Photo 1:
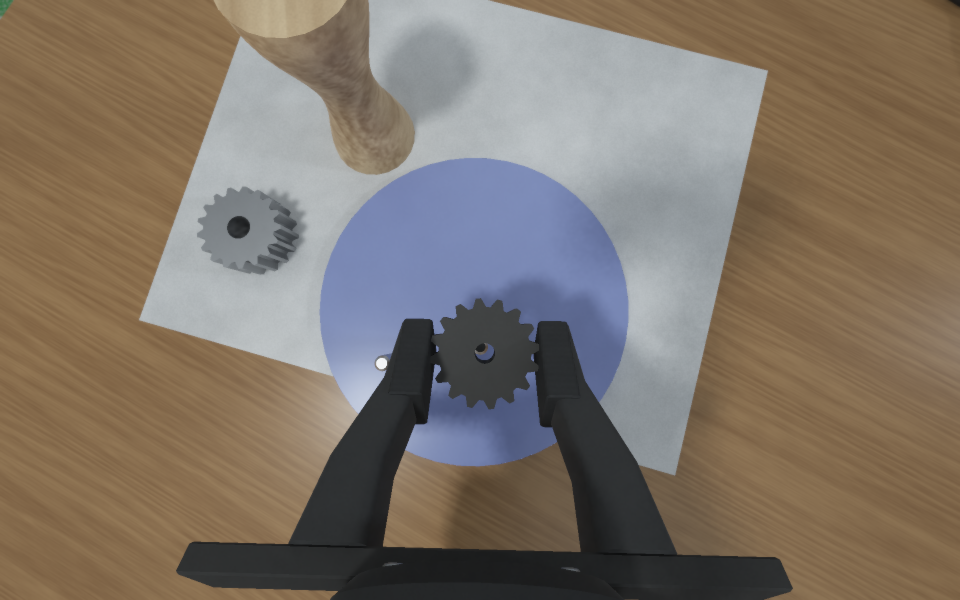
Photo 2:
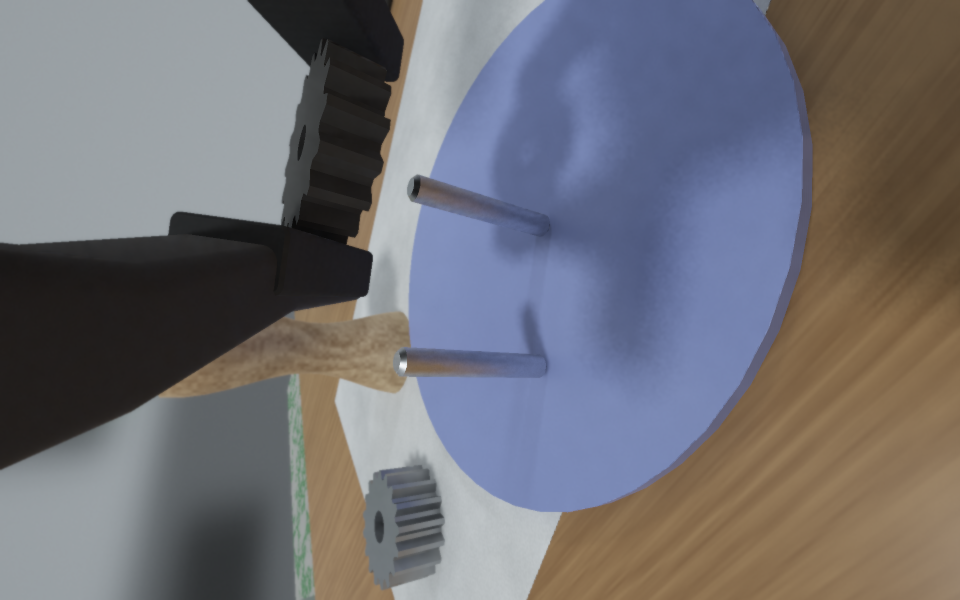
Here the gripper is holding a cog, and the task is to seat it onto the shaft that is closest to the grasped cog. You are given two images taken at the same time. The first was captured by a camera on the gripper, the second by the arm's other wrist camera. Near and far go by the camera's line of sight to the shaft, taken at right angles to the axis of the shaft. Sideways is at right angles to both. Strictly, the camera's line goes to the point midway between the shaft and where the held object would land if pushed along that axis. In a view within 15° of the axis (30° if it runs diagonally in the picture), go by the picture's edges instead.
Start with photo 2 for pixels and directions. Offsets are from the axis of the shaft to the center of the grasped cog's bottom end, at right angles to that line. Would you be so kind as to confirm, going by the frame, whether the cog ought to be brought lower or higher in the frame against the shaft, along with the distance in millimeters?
Lower, 1.8 mm
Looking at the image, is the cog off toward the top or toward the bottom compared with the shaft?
It's off toward the top of the image.
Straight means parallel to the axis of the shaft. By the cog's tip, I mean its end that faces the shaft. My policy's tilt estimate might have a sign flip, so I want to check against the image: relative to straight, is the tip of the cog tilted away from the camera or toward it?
The tip is tilted away from the camera.
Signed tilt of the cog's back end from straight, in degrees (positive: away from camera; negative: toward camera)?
-2°
